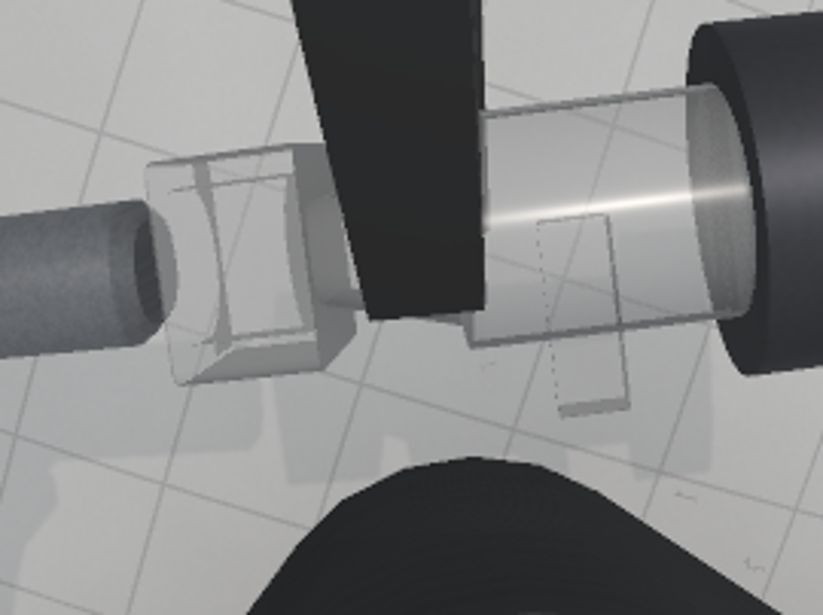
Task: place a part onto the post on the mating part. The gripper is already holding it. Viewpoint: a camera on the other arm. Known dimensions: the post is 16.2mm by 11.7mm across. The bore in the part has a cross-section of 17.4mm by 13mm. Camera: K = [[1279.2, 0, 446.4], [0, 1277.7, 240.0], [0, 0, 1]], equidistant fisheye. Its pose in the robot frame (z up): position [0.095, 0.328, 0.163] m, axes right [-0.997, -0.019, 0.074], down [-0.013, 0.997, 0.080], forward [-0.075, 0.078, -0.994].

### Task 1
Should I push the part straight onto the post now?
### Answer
No. Roll the part 5 deg anticlockwise, as seen from its tail end. Then slide it straight on.
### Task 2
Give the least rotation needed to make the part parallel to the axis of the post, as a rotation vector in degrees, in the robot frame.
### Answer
[0, 0, -1]
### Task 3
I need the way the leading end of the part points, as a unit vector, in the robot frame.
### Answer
[0.98, 0.15, -0.13]
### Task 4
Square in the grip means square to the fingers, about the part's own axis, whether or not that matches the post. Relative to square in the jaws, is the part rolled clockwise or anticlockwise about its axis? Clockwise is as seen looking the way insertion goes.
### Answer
Clockwise
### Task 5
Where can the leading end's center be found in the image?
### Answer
(192, 264)
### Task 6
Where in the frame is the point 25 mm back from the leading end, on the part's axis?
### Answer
(489, 228)
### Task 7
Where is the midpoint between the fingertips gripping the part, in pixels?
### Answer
(440, 263)
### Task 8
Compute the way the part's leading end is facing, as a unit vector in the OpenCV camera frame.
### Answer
[-0.99, 0.12, 0.06]
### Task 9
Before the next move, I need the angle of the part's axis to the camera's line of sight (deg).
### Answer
75
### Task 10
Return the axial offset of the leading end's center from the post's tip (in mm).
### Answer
3
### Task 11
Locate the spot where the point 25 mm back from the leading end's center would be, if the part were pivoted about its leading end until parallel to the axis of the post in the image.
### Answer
(489, 231)
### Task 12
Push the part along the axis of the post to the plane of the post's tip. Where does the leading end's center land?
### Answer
(157, 268)
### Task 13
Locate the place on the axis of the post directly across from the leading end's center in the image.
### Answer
(191, 265)
